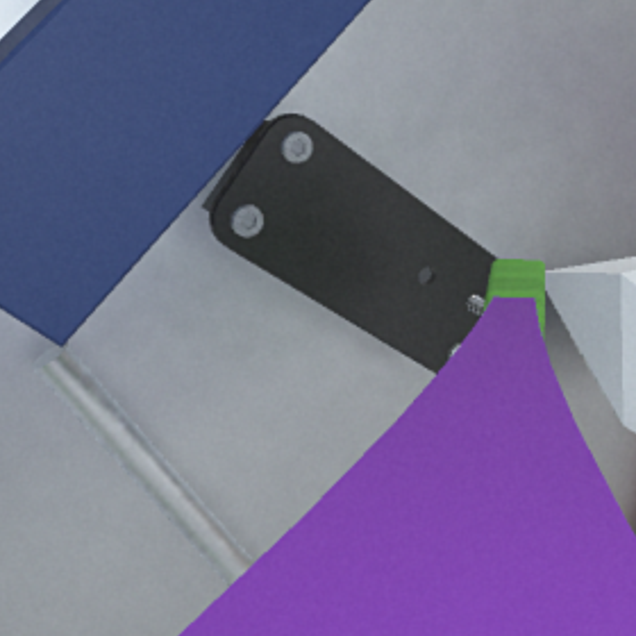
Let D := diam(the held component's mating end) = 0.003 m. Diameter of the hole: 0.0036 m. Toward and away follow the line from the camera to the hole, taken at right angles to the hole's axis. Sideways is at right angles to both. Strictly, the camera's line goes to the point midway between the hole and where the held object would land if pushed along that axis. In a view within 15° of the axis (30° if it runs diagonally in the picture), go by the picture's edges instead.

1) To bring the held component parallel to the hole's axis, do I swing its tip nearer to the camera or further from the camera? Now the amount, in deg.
Can't tell exactly from this view: probably between 32 degrees nearer and 2 degrees further. I'd look again from closer, or from another side.
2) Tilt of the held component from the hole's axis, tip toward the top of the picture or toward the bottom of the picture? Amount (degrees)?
Unclear from this view: probably between 25 degrees up and 5 degrees down. A closer look or another angle would help.
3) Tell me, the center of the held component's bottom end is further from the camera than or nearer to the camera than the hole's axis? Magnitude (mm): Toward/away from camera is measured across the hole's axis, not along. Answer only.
nearer, 1 mm
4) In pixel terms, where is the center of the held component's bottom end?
[474, 302]
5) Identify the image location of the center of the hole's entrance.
[427, 276]
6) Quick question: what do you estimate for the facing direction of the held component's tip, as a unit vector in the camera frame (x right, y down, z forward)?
[-0.47, -0.30, 0.83]
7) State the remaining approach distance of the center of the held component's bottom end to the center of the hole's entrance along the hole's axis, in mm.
20 mm
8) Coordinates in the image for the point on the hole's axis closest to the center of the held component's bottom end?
[479, 300]
